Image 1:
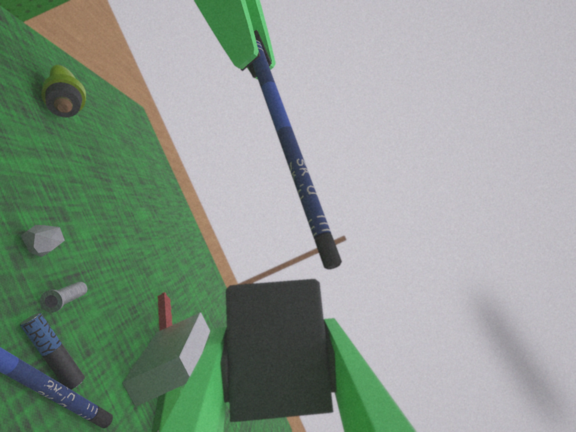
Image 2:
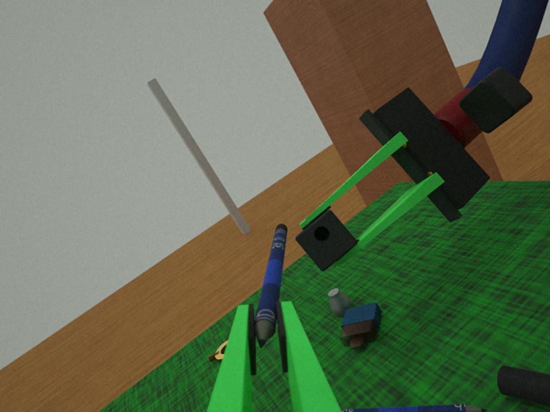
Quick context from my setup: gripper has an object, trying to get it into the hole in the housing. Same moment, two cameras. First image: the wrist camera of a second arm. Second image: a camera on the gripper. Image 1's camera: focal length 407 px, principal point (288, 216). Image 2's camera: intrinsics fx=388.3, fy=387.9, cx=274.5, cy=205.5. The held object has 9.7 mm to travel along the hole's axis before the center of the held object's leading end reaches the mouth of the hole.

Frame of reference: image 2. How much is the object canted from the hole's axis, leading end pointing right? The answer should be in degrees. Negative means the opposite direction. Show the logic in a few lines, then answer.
Leading end at (281, 229)
50 mm back along its center line: (277, 251)
If it were straight, that would be at (275, 230)
The difference has a component of 2.3 px right
At about 1.75 px/mm, that's 2.3 / 1.75 = 1.3 mm
Its back end leans asin(1.3 / 50) = 1° that way, so its leading end points left
=> -1
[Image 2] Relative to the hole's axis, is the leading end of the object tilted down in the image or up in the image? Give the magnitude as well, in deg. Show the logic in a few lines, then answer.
Leading end at (281, 229)
50 mm back along its center line: (277, 251)
If it were straight, that would be at (275, 230)
The difference has a component of 21.4 px down in the image
At about 1.76 px/mm, that's 21.4 / 1.76 = 12.2 mm
Its back end leans asin(12.2 / 50) = 14° that way, so its leading end points up in the image
=> 14° up
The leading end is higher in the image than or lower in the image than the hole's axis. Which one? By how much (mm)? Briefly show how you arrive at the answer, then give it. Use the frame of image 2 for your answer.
Leading end at (281, 229), hole at (321, 234)
Gap along the axis ≈ 9.7 mm
Pushed straight in, it lands at (282, 228)
Its miss has a component of 5.1 px up in the image
Scale that way ≈ 1.4 px/mm
Offset = 5.1 / 1.4 = 3.6 mm
=> 3.6 mm higher
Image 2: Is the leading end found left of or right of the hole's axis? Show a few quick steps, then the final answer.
Leading end at (281, 229), hole at (321, 234)
Gap along the axis ≈ 9.7 mm
Pushed straight in, it lands at (282, 228)
Its miss has a component of 39.1 px left
Scale that way ≈ 1.4 px/mm
Offset = 39.1 / 1.4 = 27.9 mm
=> left
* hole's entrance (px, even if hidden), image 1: (288, 286)
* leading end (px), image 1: (333, 266)
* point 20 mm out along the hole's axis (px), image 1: (284, 234)
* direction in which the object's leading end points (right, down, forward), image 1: [0.28, 0.86, -0.42]
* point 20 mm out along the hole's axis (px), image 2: (322, 234)
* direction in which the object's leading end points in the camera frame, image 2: [0.06, -0.20, 0.98]
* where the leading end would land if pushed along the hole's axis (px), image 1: (336, 289)
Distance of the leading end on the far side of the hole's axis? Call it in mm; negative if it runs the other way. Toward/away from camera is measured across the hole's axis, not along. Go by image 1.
+21.1
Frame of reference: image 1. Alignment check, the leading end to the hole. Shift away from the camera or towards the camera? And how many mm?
21.1 mm towards
